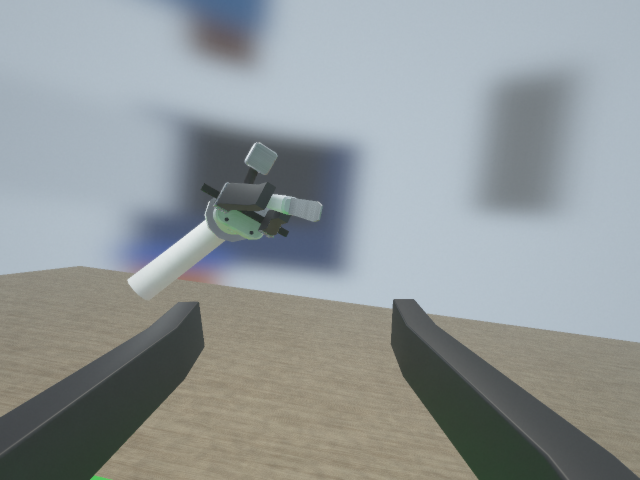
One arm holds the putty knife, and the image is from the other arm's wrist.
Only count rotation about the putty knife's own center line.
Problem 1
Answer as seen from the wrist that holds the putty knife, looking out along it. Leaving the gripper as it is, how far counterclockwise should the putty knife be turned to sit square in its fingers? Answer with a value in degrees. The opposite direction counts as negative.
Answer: 19

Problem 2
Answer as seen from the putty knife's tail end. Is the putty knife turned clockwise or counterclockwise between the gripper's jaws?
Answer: Clockwise

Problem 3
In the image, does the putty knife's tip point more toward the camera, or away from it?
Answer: Toward
